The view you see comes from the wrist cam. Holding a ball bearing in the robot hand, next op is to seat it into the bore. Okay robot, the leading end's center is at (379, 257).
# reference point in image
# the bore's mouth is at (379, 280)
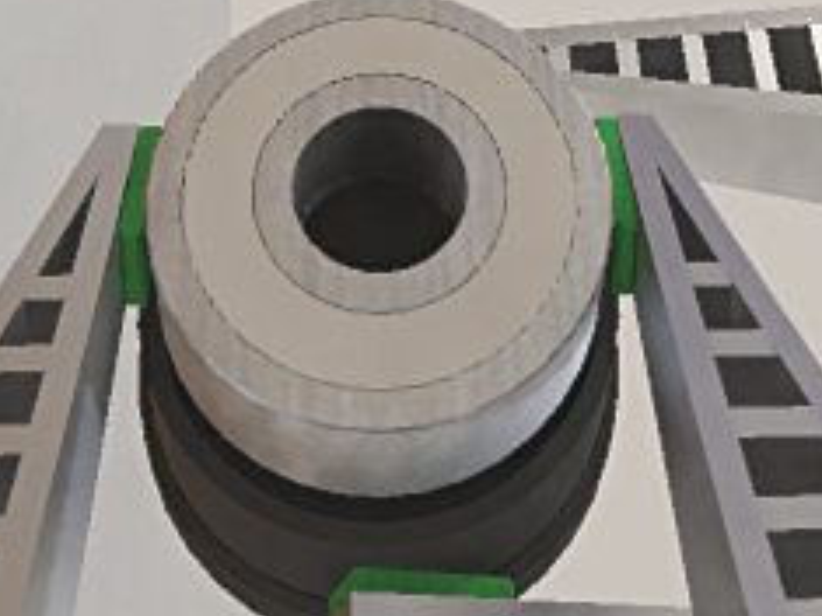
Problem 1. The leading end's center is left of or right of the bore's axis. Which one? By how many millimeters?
0 mm
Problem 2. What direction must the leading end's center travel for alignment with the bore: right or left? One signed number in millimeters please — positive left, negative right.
0
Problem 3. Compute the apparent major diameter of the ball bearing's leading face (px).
442 px
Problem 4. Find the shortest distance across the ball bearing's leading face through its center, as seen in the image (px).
429 px
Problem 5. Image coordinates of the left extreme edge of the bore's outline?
(158, 282)
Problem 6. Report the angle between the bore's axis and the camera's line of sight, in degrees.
25 degrees
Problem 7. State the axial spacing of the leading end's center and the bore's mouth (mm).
4 mm
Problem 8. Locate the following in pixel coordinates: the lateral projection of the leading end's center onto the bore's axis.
(379, 260)
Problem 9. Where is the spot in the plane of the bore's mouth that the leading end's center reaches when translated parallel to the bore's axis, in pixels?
(379, 278)
